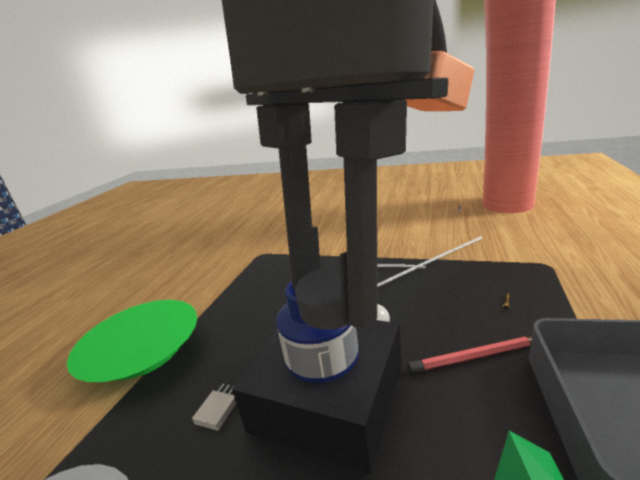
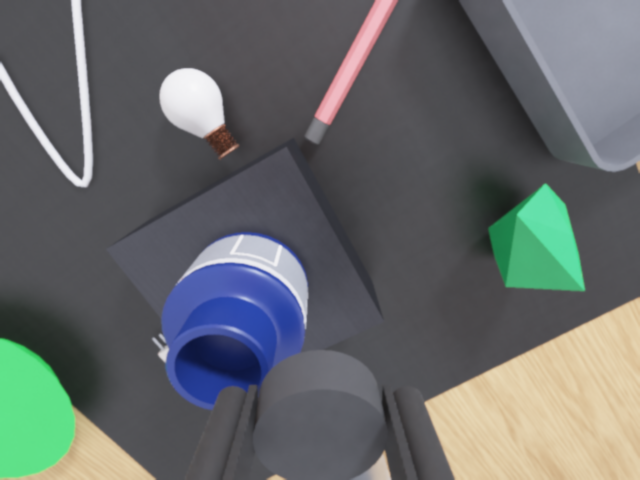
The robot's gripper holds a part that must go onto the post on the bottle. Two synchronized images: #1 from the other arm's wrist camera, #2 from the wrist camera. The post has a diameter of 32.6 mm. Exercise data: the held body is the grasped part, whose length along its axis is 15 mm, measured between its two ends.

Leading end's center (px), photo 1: (332, 307)
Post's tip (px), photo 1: (310, 286)
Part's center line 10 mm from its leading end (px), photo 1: (329, 292)
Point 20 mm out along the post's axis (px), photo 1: (305, 258)
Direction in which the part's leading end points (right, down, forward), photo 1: [0.15, 0.87, 0.47]
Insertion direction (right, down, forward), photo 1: [0.13, 0.90, 0.42]
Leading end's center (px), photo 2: (319, 397)
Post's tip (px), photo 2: (218, 371)
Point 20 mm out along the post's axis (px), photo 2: (198, 423)
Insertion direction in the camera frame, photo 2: [0.00, -0.34, 0.94]
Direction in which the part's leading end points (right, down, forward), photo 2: [-0.03, -0.39, 0.92]
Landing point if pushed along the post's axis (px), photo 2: (319, 390)
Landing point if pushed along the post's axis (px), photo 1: (332, 311)
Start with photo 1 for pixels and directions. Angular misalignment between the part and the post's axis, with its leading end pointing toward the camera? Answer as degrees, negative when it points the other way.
-3.2
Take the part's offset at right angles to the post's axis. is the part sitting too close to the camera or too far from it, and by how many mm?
too close to the camera, 30.0 mm
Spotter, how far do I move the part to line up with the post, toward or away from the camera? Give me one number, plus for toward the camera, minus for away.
-30.0 mm
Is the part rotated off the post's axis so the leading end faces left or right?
Right
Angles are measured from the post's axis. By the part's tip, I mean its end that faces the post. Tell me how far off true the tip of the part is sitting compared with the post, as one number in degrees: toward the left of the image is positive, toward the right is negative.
-1.5°
